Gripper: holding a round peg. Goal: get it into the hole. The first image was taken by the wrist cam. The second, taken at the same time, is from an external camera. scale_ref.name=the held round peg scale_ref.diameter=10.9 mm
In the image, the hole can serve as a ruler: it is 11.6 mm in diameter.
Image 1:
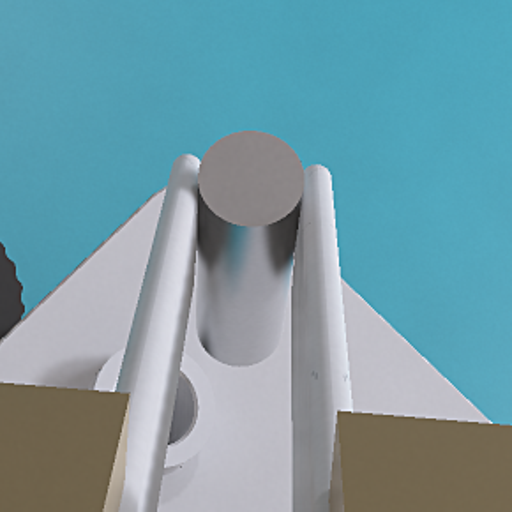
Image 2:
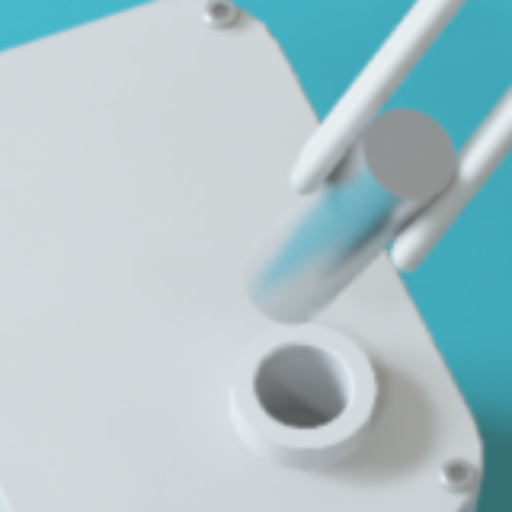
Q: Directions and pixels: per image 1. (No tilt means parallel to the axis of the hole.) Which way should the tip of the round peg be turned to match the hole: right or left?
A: Left
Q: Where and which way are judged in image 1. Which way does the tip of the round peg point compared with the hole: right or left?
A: Right
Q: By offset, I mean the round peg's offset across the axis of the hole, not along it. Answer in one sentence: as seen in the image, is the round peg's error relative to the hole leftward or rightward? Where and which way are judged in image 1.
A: Its error is rightward.
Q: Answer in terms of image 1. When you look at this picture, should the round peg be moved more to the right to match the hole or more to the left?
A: left
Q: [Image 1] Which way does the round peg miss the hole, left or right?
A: right
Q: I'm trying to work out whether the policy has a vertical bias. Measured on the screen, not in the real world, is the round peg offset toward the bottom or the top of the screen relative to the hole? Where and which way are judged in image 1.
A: Top
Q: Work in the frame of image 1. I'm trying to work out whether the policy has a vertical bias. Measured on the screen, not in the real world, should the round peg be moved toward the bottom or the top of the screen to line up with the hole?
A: Bottom
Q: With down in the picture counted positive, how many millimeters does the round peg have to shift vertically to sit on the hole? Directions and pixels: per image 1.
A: 2.5 mm
